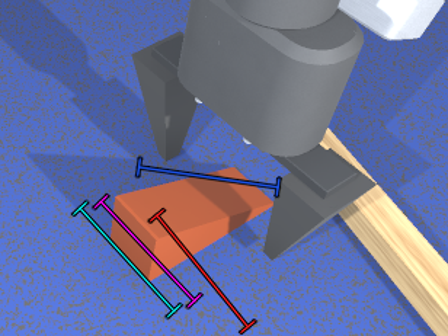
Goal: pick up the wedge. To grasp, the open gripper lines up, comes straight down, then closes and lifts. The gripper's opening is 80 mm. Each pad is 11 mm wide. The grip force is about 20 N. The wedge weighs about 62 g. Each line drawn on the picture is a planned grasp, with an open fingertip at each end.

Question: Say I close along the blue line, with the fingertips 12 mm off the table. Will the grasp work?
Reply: No.
